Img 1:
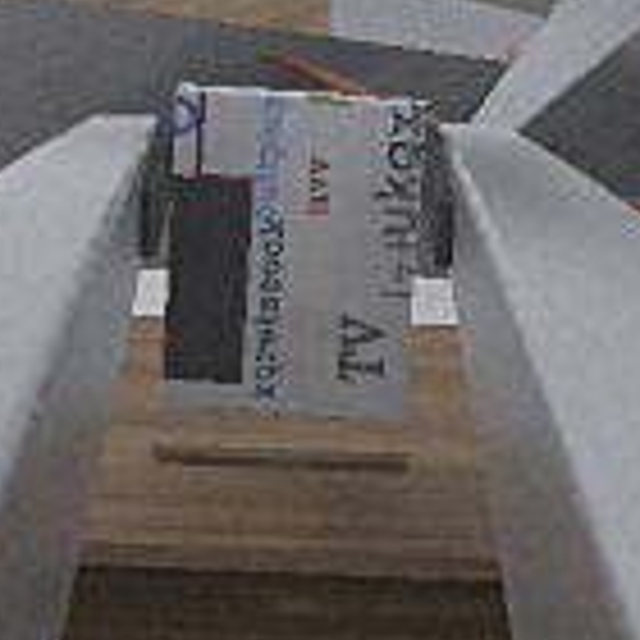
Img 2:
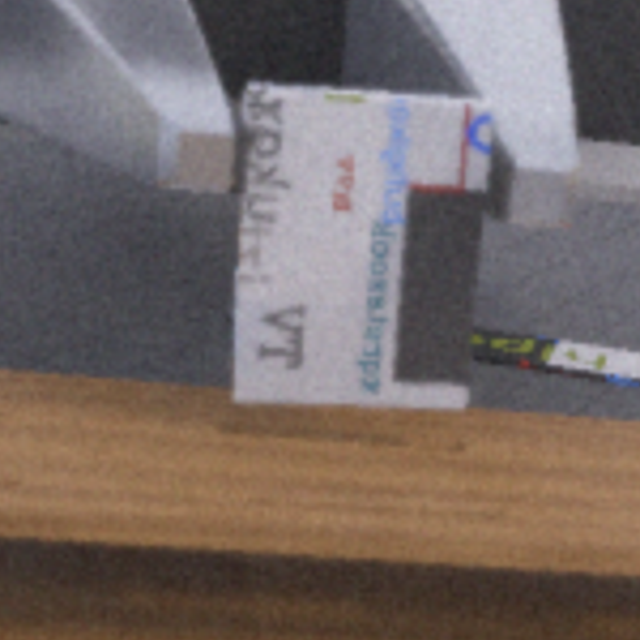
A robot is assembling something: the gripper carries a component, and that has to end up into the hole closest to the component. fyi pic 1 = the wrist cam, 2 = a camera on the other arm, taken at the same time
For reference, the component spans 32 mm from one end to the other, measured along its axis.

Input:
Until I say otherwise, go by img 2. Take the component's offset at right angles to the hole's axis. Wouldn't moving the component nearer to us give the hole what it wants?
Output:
No

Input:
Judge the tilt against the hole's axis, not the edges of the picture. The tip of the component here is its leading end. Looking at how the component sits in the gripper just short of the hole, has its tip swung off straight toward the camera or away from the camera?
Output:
Its tip has swung 6.5° away from the camera.

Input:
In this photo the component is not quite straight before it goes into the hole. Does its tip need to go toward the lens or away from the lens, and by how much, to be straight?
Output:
Toward the lens, 6.5°

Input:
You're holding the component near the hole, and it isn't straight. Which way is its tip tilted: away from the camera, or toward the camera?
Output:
away
